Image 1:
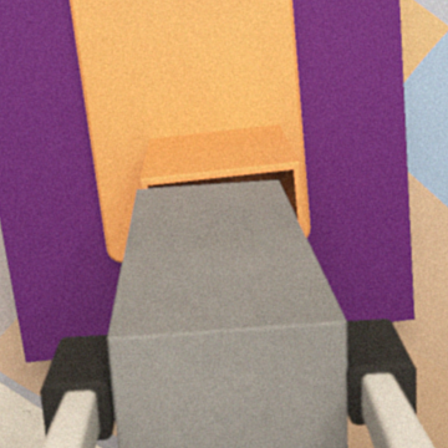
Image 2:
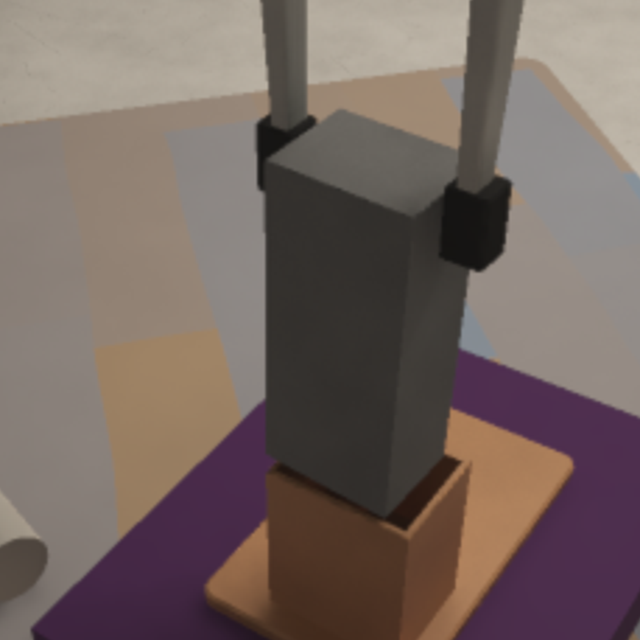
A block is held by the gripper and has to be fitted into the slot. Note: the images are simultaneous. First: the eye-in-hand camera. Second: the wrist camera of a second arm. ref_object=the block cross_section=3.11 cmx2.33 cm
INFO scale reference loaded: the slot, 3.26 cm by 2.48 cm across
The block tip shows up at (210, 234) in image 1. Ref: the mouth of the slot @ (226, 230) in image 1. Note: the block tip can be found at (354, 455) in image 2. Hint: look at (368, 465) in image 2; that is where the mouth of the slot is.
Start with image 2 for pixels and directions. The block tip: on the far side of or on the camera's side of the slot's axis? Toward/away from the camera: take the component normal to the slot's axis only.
Far side

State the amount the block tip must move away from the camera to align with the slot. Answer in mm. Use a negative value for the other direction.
-2

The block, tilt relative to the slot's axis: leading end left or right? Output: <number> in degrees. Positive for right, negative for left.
-1.0

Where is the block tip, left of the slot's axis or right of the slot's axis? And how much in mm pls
Left, 3 mm

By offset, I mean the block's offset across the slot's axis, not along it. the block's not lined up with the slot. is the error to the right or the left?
to the left

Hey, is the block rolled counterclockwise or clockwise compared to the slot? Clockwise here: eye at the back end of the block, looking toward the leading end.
Clockwise

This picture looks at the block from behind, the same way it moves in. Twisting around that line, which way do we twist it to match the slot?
Counterclockwise.
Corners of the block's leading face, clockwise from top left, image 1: (136, 189), (278, 179), (281, 278), (144, 288)
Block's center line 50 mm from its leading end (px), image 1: (222, 333)
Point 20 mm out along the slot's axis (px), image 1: (230, 261)
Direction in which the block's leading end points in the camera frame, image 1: [-0.06, -0.25, 0.97]
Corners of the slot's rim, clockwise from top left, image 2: (335, 406), (462, 461), (406, 531), (275, 470)
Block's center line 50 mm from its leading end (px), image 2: (367, 268)
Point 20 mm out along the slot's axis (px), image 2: (372, 396)
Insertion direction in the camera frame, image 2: [0.05, 0.73, 0.68]
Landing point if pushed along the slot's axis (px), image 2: (354, 460)
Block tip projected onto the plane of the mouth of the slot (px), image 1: (210, 232)
